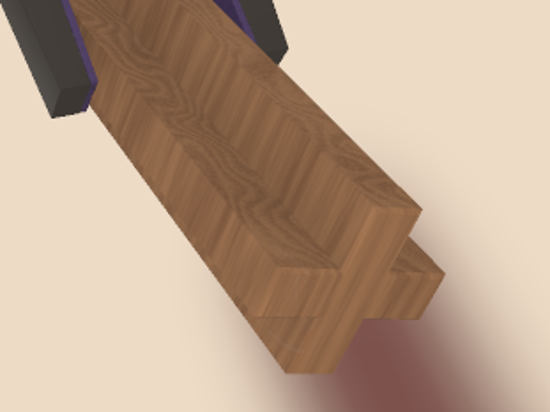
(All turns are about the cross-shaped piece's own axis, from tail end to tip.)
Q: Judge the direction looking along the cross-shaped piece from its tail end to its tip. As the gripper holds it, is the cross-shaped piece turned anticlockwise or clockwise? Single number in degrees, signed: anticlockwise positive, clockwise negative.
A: +17
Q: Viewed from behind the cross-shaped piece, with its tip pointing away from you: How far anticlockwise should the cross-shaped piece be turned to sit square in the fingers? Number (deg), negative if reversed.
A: -17
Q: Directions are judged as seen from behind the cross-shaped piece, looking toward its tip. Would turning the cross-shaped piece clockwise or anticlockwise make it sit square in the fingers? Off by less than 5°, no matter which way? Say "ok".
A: clockwise
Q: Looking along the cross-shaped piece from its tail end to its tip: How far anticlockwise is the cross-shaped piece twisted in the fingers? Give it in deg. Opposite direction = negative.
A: +17
